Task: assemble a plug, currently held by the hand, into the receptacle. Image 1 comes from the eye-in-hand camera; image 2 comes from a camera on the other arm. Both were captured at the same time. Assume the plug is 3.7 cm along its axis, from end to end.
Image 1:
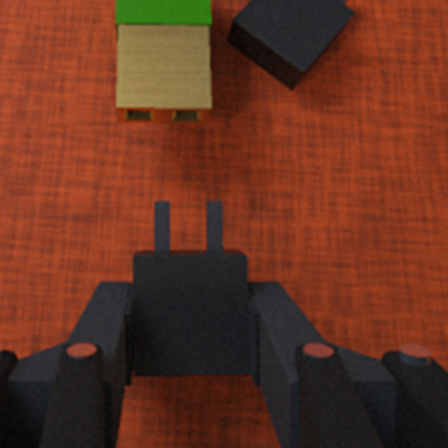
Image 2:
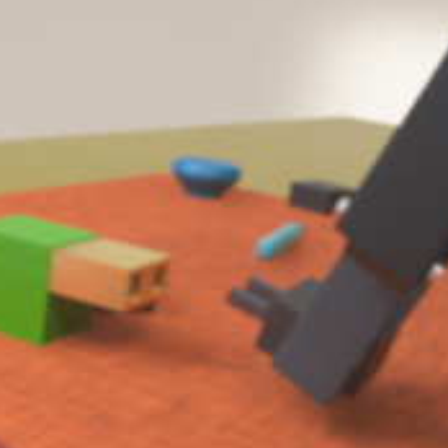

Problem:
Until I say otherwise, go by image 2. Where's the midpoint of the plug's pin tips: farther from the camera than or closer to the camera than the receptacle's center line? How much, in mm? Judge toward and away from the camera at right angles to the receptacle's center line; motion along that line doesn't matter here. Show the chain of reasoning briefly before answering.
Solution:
Image 2: tip at [239, 288], receptacle at [148, 283]
Image 1: tip at [187, 200], receptacle at [163, 115]
Let g be the gap along the axis, d the offset away from image 2's camera, and s the offset downward in image 2
s ≈ -4.5 mm
In image 2 it looks 22.0 mm out along the axis: 0.9 g + 0.43 d = 22.0
In image 1 it looks 5.6 mm across the axis (right is positive): 0.95 d - 0.32 s = 5.6
Solving: g = 22.4 mm, d = 4.4 mm
Answer: farther, 4.4 mm

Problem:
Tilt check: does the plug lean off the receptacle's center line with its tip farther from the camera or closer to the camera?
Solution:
closer

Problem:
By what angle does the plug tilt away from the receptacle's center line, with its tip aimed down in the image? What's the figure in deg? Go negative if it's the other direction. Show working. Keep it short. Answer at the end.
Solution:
Tip at [239, 288]
30 mm back along its center line: [350, 344]
If it were straight, that would be at [357, 319]
The difference has a component of 25.8 px down in the image
At about 4.3 px/mm, that's 25.8 / 4.3 = 6.0 mm
Its tail end leans asin(6.0 / 30) = 12° that way, so its tip points up in the image
Answer: -12

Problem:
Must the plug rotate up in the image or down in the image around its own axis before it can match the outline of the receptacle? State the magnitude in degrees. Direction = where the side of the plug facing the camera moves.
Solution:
up, 3°

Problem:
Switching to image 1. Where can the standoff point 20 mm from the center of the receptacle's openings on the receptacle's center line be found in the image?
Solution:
[163, 194]

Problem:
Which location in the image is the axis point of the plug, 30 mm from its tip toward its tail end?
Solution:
[190, 333]

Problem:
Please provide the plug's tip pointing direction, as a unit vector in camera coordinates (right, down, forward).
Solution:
[-0.01, -1.00, 0.09]

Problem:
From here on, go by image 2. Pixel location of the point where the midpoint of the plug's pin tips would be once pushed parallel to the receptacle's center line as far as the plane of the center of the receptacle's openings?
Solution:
[160, 268]

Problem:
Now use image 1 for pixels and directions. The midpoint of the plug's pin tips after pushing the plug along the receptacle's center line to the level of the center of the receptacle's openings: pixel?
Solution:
[186, 111]
